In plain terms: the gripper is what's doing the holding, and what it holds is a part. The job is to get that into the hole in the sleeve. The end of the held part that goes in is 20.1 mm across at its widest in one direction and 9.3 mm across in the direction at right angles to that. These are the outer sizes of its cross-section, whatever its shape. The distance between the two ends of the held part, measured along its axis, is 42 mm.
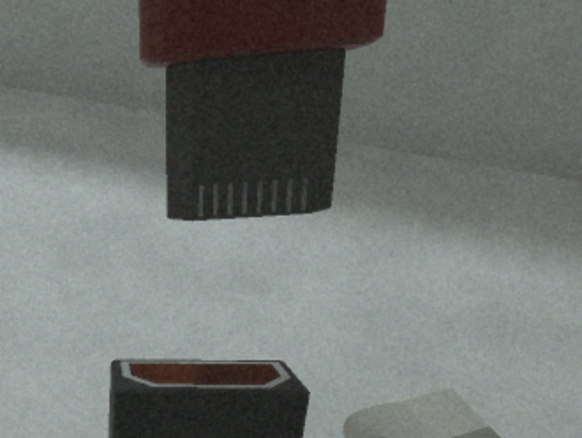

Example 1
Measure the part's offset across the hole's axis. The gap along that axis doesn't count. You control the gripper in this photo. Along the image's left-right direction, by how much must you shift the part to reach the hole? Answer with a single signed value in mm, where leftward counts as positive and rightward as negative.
+3.3 mm

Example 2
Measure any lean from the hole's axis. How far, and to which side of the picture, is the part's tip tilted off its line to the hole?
4° to the right
